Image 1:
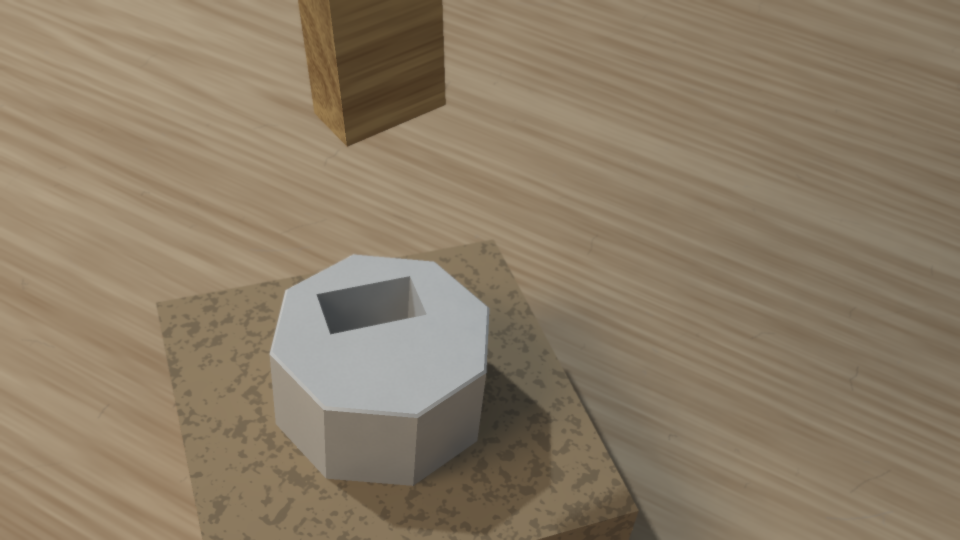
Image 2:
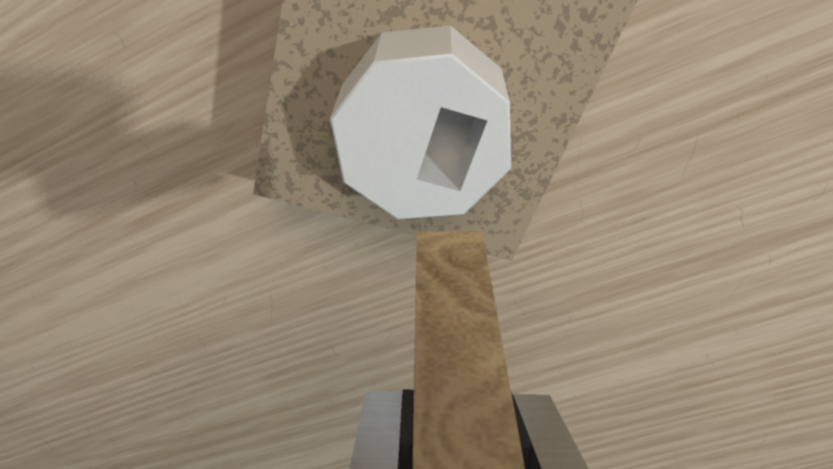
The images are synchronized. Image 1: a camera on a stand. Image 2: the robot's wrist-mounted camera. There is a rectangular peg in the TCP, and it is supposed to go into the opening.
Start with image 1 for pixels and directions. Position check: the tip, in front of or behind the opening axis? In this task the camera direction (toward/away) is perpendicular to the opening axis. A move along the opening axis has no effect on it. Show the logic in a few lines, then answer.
Image 1: tip at [380, 110], opening at [371, 304]
Image 2: tip at [447, 279], opening at [450, 150]
Let g be the gap along the axis, d the offset away from image 1's camera, and s the offset to the right in image 1
s ≈ 1.5 mm
In image 1 it looks 44.1 mm out along the axis: 0.69 g + 0.72 d = 44.1
In image 2 it looks -1.9 mm across the axis (right is positive): 0.8 d - 0.59 s = -1.9
Solving: g = 65.2 mm, d = -1.3 mm
Final answer: In front
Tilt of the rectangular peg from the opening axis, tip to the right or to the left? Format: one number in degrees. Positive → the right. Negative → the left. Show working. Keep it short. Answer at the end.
Tip at [380, 110]
20 mm back along its center line: [373, 35]
If it were straight, that would be at [382, 34]
The difference has a component of 8.1 px to the left
At about 4.69 px/mm, that's 8.1 / 4.69 = 1.7 mm
Its rear end leans asin(1.7 / 20) = 5° that way, so its tip points to the right
Final answer: 5
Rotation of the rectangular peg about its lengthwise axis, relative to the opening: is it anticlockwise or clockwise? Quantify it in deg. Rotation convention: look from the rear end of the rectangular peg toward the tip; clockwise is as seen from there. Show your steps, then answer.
Across its tip, its midline runs from [332, 130] to [426, 91]
Matched to the opening, that would run from [326, 122] to [432, 99]
So it's rolled about 15° anticlockwise
Final answer: 15° anticlockwise
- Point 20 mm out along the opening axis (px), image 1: [372, 251]
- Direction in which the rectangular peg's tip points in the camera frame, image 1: [0.00, 0.69, 0.72]
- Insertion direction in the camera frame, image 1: [-0.08, 0.71, 0.70]
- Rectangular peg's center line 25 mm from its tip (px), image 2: [451, 349]
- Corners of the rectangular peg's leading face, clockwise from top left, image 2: [418, 231], [480, 232], [472, 322], [416, 321]
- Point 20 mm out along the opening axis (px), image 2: [452, 181]
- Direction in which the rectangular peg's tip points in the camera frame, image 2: [0.01, -0.50, 0.87]
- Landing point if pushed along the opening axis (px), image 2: [445, 152]
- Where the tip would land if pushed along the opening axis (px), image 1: [376, 307]
